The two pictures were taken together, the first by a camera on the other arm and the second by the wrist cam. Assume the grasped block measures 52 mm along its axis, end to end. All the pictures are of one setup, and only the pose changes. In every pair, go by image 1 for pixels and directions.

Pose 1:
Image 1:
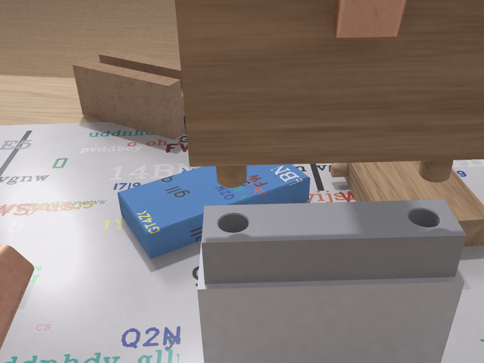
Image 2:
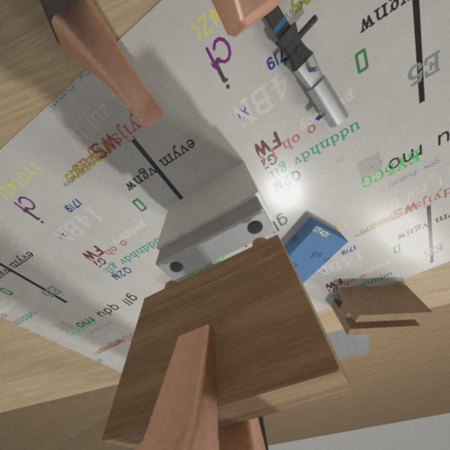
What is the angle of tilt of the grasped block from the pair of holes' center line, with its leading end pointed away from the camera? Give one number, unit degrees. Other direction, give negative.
0
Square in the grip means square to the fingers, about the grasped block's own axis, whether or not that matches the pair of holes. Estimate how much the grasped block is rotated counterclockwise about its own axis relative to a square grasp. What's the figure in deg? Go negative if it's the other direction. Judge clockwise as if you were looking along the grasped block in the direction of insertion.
0
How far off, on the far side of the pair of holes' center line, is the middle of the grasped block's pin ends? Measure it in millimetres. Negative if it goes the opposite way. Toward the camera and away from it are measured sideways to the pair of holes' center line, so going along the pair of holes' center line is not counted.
0.0
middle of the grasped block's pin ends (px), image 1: (332, 178)
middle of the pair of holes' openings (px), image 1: (329, 219)

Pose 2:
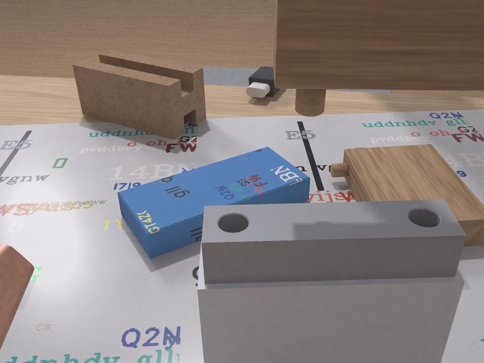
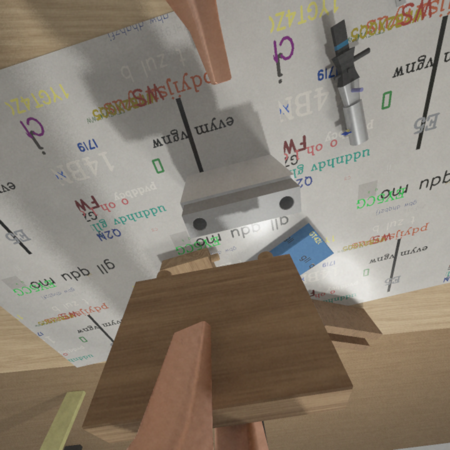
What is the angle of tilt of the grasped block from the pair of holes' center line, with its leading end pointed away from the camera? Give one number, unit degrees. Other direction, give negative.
-3
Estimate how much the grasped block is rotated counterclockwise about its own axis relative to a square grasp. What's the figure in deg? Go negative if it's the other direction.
-20
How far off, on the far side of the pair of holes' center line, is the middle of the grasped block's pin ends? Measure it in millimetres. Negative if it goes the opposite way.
14.4
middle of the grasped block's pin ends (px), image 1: (408, 113)
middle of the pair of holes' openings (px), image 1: (329, 219)

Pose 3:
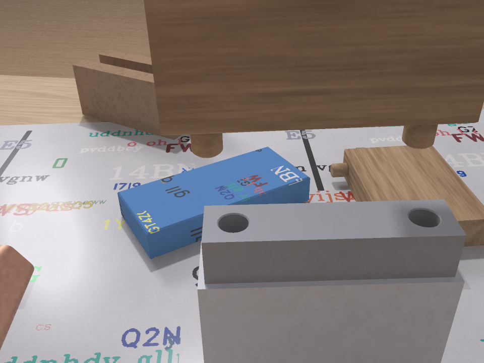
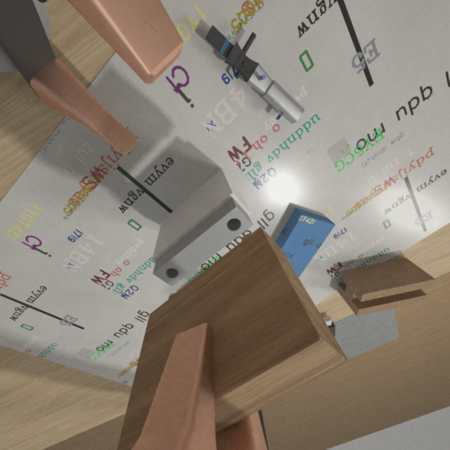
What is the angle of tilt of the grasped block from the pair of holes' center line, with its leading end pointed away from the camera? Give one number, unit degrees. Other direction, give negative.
2
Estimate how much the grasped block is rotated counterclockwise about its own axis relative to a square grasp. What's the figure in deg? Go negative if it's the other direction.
11
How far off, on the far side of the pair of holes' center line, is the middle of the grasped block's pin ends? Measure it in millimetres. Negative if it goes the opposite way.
-1.3
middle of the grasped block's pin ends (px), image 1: (313, 146)
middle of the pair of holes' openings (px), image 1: (329, 219)

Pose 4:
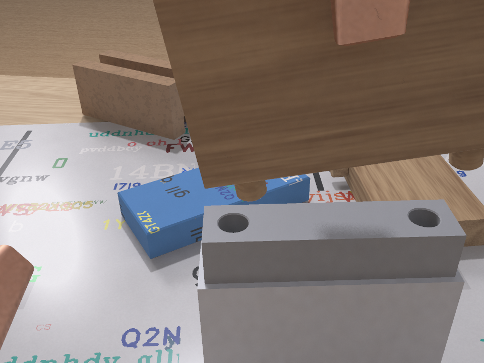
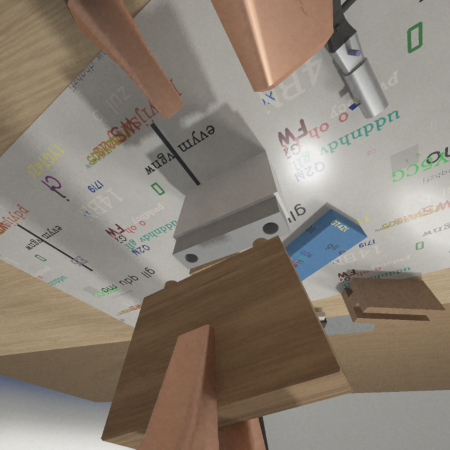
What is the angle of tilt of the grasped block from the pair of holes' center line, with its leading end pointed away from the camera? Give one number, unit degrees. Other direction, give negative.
6
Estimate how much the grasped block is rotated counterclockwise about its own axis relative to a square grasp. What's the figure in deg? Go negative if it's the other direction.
-1
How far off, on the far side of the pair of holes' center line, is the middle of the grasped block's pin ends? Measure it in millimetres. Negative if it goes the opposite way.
-3.6
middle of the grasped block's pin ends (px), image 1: (356, 178)
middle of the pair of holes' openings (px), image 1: (329, 219)

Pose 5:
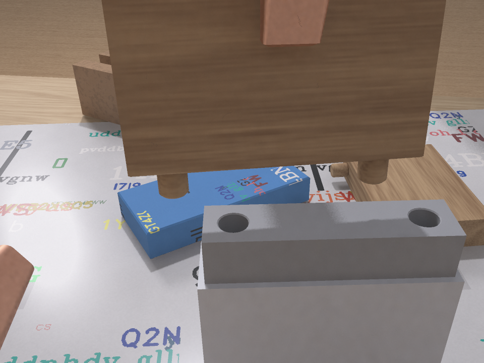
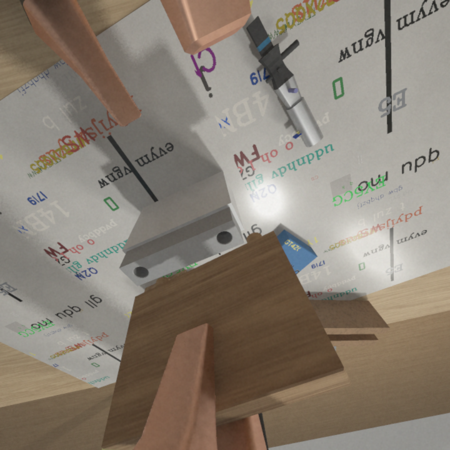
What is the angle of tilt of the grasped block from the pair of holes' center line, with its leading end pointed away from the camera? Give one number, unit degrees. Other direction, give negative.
-5
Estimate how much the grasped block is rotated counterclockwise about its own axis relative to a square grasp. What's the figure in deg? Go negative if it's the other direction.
-2
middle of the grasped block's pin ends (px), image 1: (274, 185)
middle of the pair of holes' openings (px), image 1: (329, 219)

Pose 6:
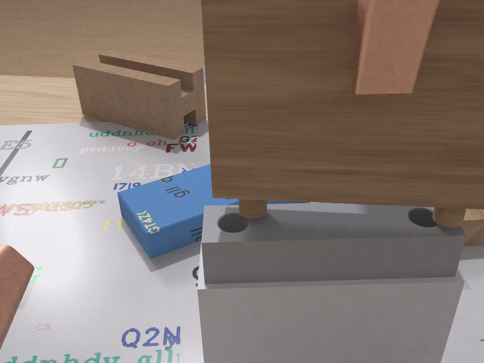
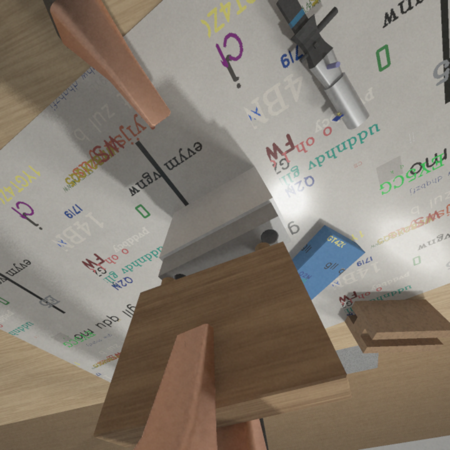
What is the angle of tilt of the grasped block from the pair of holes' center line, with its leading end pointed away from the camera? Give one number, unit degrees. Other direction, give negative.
-2
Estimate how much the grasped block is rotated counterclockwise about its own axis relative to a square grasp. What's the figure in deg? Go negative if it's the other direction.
-7
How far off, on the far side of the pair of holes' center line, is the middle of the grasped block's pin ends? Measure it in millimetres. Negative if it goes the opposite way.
1.5
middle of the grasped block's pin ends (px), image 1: (348, 217)
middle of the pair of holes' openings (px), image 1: (329, 219)
